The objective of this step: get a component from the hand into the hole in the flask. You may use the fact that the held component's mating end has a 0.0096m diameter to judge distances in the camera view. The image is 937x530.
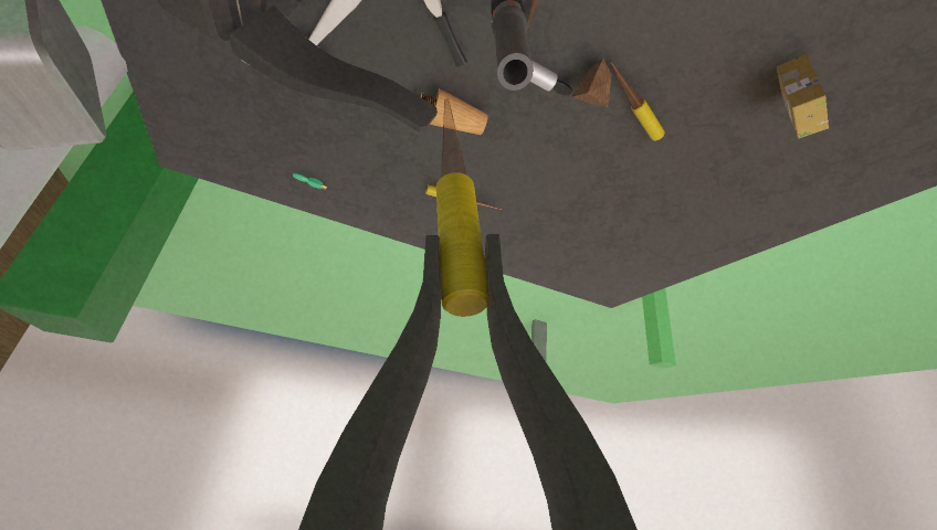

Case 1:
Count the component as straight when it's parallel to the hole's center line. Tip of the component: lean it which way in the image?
Right

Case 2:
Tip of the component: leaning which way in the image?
Left

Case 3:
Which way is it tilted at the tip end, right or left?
left

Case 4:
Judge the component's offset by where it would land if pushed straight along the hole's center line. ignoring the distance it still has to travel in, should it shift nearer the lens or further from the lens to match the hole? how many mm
nearer the lens, 3.2 mm

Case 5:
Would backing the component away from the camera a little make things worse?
Yes

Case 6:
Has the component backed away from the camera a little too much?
Yes

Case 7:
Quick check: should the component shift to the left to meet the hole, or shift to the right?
It should shift to the right.

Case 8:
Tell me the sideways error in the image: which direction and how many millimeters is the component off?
Left, 29.6 mm

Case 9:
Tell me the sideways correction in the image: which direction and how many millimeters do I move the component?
Right, 29.6 mm

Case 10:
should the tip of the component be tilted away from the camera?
yes

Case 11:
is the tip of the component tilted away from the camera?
no

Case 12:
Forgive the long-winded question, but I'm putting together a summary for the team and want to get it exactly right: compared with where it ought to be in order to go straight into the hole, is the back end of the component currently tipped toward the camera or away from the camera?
Away
